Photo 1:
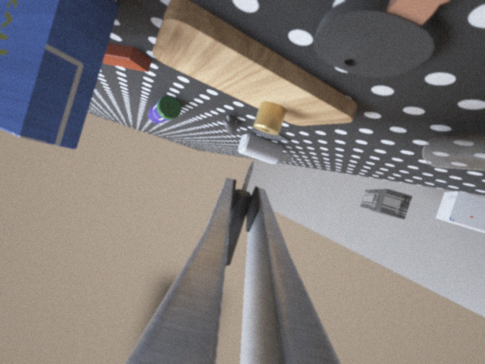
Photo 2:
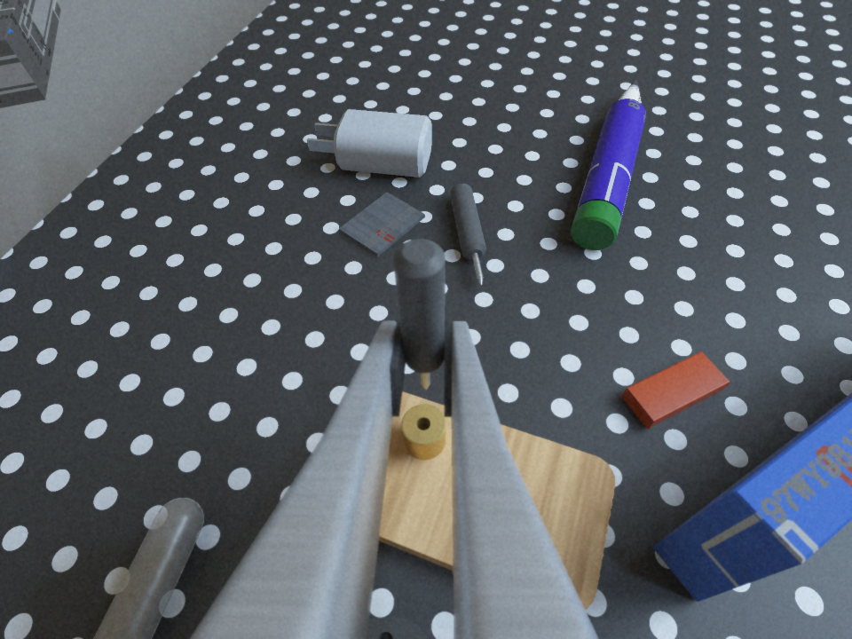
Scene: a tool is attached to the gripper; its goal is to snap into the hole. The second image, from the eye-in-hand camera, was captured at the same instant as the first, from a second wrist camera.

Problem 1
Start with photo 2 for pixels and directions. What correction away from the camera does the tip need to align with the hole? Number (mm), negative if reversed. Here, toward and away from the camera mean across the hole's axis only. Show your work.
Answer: Photo 2: tip at (426, 389), hole at (423, 423)
Photo 1: tip at (253, 160), hole at (266, 130)
Let g be the gap along the axis, d the offset away from photo 2's camera, and s the offset to the right in photo 2
s ≈ 1.3 mm
In photo 2 it looks 9.7 mm out along the axis: 0.41 g + 0.91 d - 0.01 s = 9.7
In photo 1 it looks 16.9 mm out along the axis: 0.98 g + 0.19 d - 0.01 s = 16.9
Solving: g = 16.6 mm, d = 3.2 mm
So: -3.2

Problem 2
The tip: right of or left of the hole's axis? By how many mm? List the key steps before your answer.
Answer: Tip at (426, 389), hole at (423, 423)
Gap along the axis ≈ 16.6 mm
Pushed straight in, it lands at (427, 414)
Its miss has a component of 4.2 px right
Scale that way ≈ 3.2 px/mm
Offset = 4.2 / 3.2 = 1.3 mm
So: 1.3 mm right
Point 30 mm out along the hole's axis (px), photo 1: (248, 185)
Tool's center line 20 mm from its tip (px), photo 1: (241, 196)
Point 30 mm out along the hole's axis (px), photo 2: (420, 376)
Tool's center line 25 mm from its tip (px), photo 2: (423, 342)
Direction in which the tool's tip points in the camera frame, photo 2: [0.02, 0.58, 0.81]
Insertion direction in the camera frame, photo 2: [0.02, 0.58, 0.81]
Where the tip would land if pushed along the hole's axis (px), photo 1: (262, 130)
